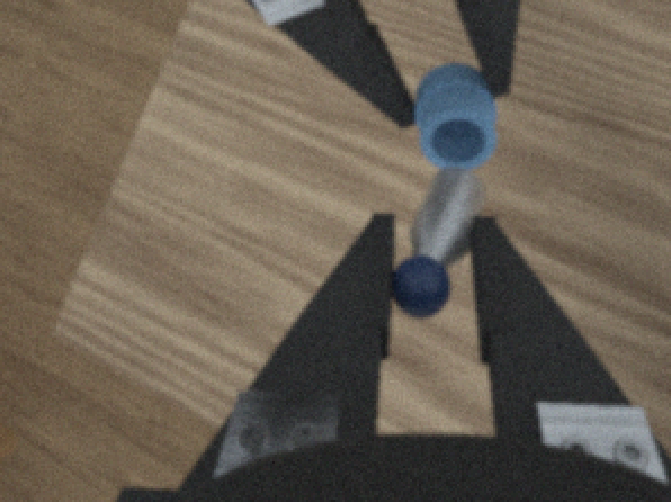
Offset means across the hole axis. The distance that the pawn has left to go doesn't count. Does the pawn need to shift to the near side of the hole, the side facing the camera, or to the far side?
near
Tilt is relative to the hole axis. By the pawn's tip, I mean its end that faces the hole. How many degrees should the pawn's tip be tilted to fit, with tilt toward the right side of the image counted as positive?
-17°
